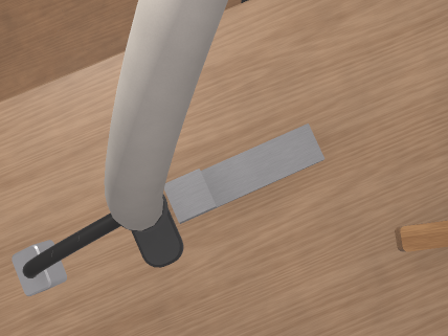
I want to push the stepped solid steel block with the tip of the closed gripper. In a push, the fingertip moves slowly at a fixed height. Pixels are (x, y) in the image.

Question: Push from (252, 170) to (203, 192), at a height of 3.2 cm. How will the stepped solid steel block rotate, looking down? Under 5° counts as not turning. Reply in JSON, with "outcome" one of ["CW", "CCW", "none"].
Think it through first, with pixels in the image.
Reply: In the image, it goes mostly left.
The center of mass is at (225, 181).
The push's line passes through the center of mass.
Pushing left, through the center of mass, slides it with almost no turn.
Answer: {"outcome": "none"}
